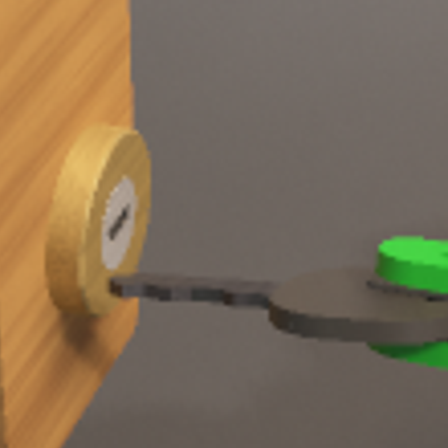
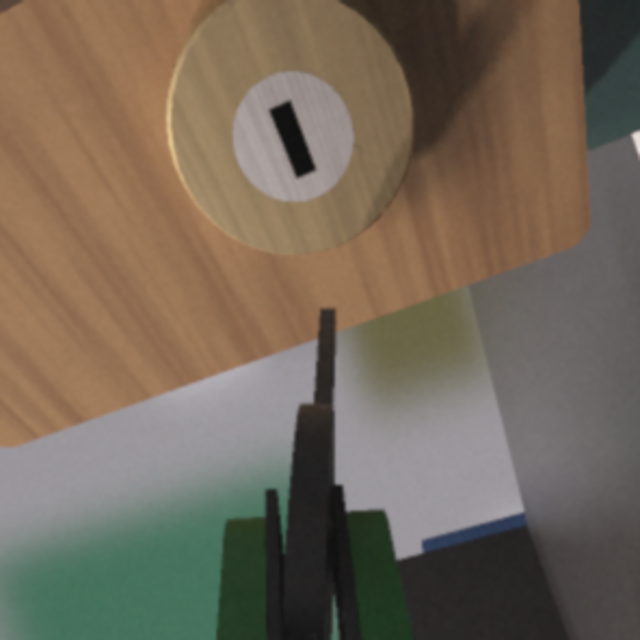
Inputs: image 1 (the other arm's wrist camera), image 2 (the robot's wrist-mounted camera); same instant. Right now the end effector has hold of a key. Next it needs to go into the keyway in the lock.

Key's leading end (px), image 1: [110, 284]
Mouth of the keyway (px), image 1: [118, 223]
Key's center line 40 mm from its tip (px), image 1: [413, 306]
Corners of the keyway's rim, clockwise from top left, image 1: [128, 202], [128, 217], [108, 246], [108, 230]
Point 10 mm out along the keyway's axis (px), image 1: [188, 235]
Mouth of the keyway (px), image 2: [293, 140]
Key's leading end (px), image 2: [329, 317]
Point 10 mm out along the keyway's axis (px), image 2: [297, 183]
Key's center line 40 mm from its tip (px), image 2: [312, 606]
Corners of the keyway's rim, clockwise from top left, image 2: [268, 109], [290, 99], [317, 170], [296, 179]
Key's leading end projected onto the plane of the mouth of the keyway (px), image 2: [325, 290]
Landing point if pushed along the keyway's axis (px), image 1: [67, 276]
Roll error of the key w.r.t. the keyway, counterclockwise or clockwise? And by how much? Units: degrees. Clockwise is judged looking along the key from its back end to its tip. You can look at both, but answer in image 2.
Clockwise, 20°
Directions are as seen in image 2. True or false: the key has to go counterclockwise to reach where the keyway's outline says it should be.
True.
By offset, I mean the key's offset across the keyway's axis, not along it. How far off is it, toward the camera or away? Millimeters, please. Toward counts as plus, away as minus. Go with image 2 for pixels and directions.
-18 mm
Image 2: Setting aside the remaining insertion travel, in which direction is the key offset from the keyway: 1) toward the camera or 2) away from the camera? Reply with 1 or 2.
2
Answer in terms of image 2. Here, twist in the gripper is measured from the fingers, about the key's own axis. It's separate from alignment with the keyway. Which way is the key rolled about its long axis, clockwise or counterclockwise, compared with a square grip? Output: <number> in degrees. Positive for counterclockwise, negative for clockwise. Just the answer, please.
0
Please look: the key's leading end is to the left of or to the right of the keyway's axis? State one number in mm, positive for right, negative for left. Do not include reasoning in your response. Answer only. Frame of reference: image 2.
+2
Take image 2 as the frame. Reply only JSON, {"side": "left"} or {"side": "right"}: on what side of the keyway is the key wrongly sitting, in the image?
{"side": "right"}
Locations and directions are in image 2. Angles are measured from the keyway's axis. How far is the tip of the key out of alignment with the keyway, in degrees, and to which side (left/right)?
6 degrees, right
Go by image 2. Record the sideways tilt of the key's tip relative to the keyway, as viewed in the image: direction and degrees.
Right, 6°
